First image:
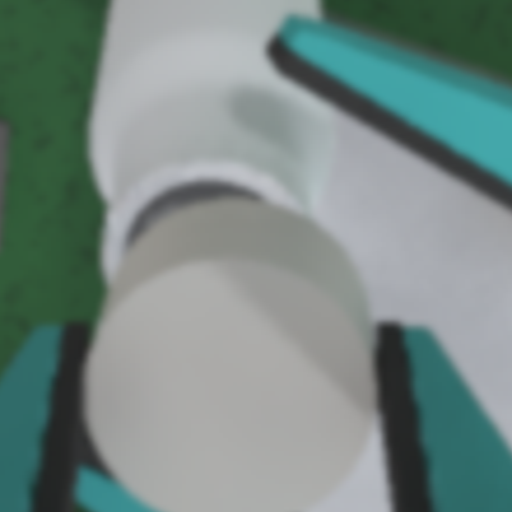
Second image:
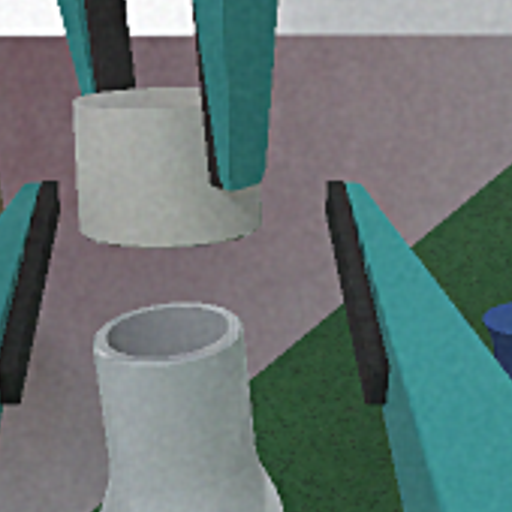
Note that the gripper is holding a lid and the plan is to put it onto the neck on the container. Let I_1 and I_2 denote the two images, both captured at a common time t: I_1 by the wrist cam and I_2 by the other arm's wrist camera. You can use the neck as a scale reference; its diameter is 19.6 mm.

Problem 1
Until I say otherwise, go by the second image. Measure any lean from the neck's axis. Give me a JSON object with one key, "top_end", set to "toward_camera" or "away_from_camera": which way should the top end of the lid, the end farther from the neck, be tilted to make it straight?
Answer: {"top_end": "toward_camera"}

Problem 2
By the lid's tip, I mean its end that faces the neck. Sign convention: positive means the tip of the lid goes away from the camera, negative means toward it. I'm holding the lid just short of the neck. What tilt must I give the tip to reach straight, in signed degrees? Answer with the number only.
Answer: 5

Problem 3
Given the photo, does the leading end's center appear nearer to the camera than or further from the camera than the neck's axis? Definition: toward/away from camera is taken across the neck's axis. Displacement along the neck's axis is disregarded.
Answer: Nearer

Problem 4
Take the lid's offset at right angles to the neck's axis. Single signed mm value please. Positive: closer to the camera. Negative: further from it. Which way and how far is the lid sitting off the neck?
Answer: 1.8

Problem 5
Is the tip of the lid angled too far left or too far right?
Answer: Too far left

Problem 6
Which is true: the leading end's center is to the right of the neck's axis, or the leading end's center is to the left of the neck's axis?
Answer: Right

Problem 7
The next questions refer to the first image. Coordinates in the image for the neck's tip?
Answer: (209, 260)

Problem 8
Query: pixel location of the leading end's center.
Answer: (237, 324)

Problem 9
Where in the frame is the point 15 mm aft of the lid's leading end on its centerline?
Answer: (230, 392)

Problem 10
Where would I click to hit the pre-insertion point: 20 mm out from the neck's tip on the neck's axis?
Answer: (206, 363)

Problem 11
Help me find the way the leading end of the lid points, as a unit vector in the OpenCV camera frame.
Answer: [0.04, -0.37, 0.93]

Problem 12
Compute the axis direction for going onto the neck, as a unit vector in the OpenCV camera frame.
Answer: [0.00, -0.48, 0.88]

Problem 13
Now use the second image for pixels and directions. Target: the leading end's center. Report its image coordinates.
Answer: (170, 227)

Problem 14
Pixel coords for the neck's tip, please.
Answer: (167, 330)

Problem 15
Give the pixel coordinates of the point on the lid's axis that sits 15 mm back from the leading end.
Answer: (166, 107)

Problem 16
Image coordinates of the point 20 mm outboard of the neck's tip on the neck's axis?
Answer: (149, 183)

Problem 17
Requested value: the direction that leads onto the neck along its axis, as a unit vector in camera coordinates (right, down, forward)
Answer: [0.11, 0.95, 0.30]

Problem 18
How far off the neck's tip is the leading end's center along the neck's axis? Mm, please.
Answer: 14.6 mm

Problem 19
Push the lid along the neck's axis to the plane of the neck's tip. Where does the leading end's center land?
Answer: (183, 334)

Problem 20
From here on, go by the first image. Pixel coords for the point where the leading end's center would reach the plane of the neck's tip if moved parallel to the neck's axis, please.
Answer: (237, 252)

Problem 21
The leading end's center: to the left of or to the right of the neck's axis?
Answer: Right

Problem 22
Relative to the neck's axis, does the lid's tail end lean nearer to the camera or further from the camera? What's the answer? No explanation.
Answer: Nearer
